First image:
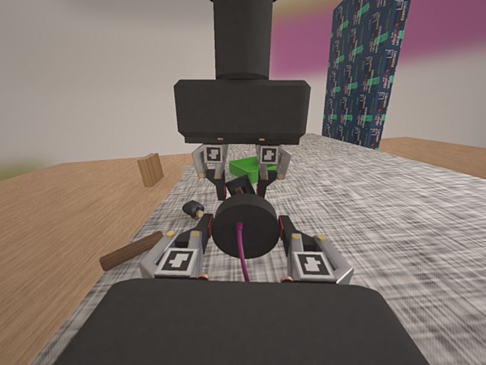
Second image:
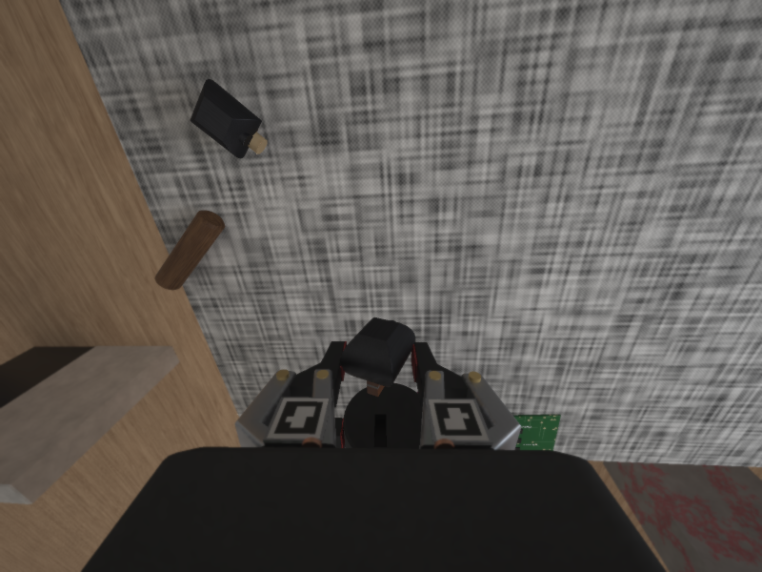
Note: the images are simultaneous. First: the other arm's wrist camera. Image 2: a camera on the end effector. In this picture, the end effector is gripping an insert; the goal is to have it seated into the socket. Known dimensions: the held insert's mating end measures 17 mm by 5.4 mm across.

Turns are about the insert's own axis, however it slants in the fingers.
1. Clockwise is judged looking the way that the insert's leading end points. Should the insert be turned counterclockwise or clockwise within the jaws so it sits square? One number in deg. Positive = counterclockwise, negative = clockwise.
24
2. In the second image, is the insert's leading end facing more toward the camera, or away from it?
Away
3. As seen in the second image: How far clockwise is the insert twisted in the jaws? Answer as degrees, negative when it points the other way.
24
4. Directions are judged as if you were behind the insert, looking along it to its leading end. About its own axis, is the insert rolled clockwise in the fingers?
Yes
